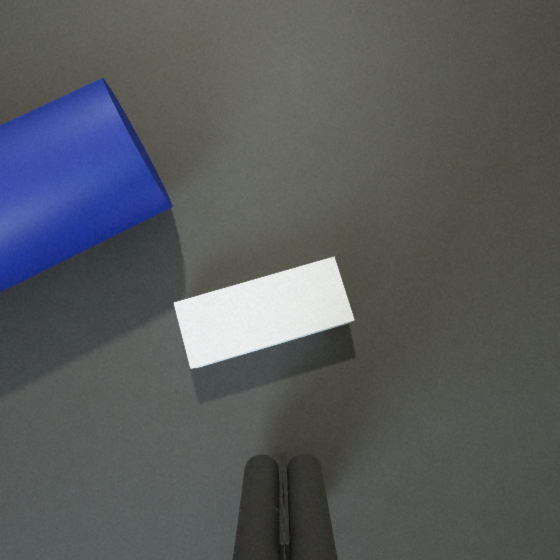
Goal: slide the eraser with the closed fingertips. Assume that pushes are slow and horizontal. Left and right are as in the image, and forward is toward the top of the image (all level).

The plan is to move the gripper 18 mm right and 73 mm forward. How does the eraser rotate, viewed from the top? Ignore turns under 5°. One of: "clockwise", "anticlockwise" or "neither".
anticlockwise

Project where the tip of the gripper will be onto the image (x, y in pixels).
[341, 243]

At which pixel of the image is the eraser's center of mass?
[264, 313]

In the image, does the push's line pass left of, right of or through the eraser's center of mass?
Right of it
